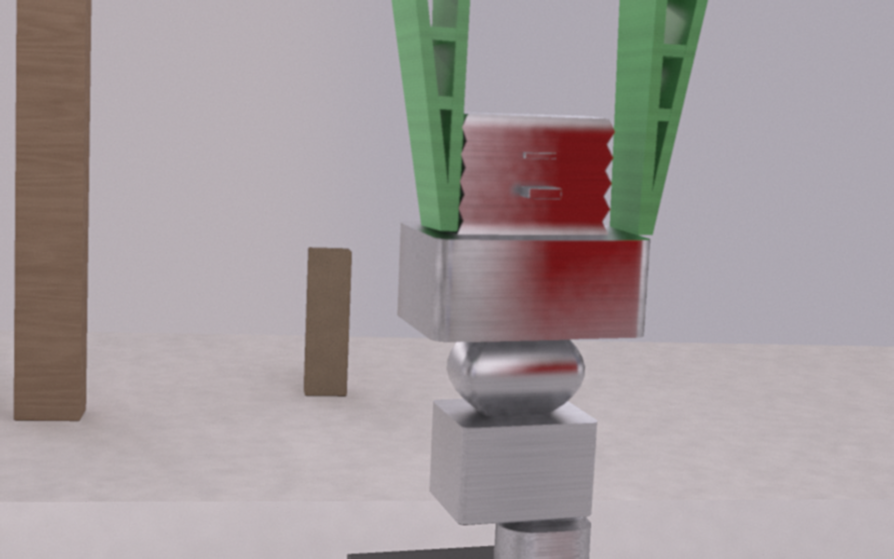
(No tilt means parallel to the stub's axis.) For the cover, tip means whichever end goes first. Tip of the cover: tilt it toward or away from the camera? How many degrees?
Toward, 3°
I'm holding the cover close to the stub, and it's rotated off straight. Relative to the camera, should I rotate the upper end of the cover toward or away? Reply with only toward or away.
away
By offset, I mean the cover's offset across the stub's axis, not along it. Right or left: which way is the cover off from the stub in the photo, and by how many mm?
Left, 9 mm
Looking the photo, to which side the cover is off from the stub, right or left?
Left
